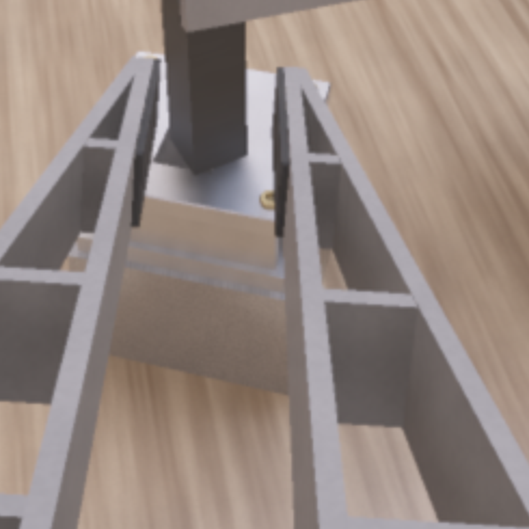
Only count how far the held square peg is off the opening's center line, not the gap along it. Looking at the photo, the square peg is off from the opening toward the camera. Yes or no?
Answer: Yes

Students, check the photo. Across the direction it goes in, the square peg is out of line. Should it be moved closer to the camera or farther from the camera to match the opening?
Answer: Farther

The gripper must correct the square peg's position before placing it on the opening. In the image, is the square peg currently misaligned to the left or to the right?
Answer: To the right
